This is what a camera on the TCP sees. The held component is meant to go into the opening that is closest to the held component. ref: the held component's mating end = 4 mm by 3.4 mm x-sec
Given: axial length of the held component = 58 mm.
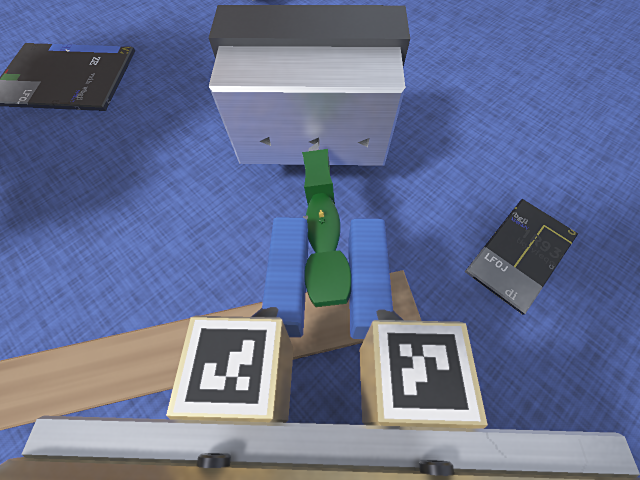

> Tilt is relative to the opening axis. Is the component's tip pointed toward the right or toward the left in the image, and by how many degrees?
Toward the left, 5°
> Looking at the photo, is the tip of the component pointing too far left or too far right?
It's pointing too far left.
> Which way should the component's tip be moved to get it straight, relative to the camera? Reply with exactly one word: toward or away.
toward
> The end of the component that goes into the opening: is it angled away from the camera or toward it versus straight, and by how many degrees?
Away from the camera, 13°
